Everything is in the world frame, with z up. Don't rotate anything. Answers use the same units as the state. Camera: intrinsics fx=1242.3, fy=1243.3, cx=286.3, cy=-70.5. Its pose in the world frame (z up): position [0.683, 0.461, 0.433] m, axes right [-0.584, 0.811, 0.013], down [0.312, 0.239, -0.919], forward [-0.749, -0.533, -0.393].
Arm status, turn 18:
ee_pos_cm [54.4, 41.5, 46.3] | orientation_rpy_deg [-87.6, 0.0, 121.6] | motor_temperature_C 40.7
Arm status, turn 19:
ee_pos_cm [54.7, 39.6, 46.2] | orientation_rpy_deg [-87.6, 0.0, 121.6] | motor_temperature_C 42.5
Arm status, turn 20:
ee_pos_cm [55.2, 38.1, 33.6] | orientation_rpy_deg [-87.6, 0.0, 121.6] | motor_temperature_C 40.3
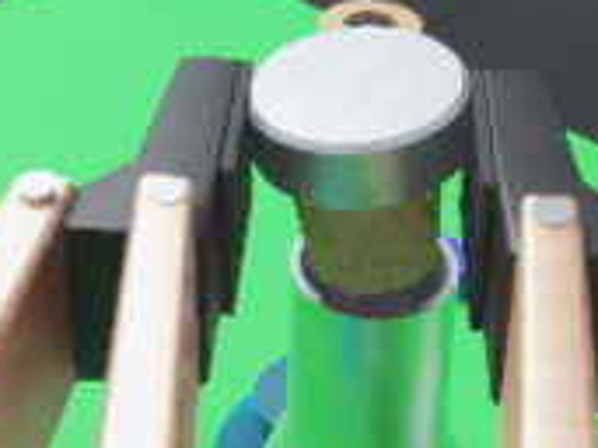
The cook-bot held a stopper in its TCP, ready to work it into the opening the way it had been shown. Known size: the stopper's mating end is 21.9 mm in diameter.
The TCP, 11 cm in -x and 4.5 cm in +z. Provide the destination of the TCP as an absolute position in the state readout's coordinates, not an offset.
[44.2, 38.1, 38.1]

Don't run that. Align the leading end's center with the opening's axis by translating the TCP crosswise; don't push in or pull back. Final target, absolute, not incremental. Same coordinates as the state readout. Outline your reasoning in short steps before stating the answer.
Now at [55.2, 38.1, 33.6]
Move by [-0.3, -0.1, 0.0]
x: 55.2 - 0.3 = 54.9
y: 38.1 - 0.1 = 38.0
z: 33.6 + 0.0 = 33.6
=> [54.9, 38.0, 33.6]

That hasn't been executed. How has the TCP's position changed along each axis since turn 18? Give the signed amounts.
[0.8, -3.4, -12.7]
